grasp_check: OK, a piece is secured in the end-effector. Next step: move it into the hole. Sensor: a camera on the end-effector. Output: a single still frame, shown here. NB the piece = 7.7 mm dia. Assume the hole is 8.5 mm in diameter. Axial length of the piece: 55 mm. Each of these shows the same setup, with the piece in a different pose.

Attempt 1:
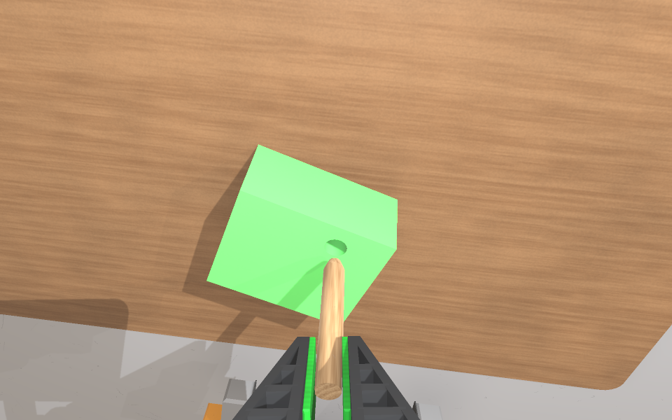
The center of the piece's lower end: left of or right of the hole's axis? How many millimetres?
0.4 mm right
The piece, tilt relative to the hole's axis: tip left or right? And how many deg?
3.6 deg left
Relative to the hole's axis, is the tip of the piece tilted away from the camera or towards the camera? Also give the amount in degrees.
6.5 deg away
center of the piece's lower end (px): (334, 262)

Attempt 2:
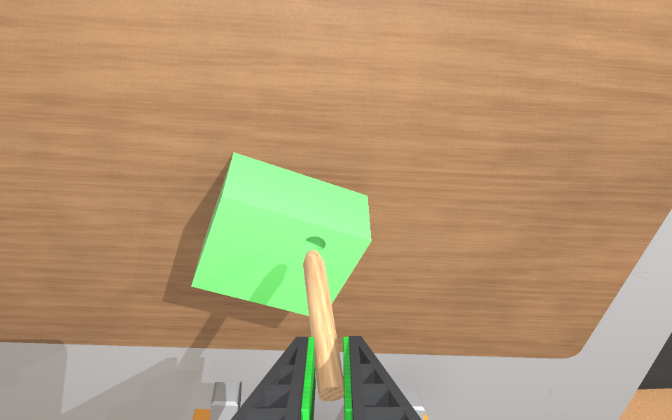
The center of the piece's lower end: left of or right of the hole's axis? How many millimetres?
0.7 mm left
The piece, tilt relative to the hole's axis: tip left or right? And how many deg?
7.5 deg left
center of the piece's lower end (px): (312, 254)

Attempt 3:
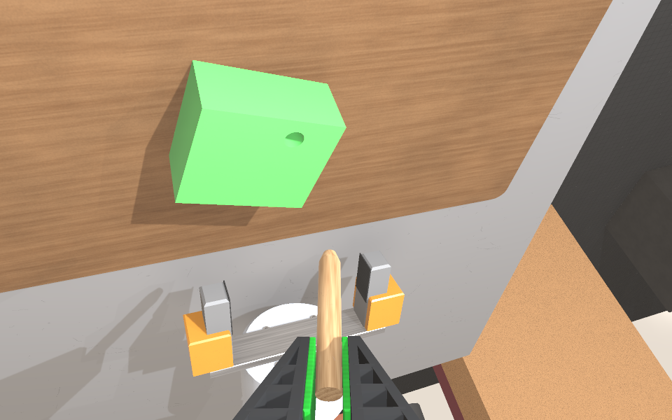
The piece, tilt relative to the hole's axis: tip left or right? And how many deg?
13.2 deg right
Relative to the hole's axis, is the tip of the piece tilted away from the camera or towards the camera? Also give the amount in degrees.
16.3 deg away
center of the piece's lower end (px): (329, 254)

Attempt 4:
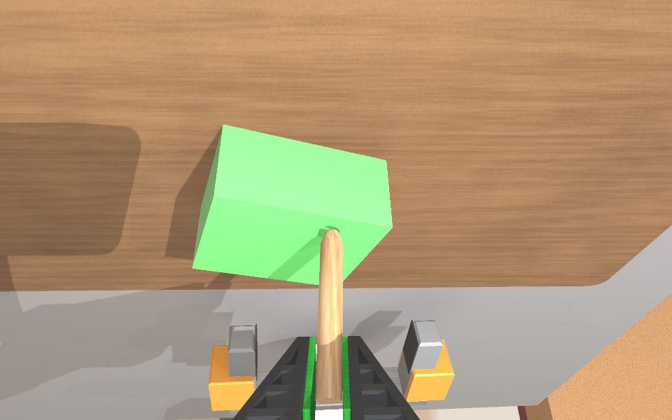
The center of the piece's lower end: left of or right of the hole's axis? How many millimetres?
1.7 mm right
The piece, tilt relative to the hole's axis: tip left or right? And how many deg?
1.9 deg right
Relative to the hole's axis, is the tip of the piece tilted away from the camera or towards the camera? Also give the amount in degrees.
0.1 deg towards
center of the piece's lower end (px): (332, 232)
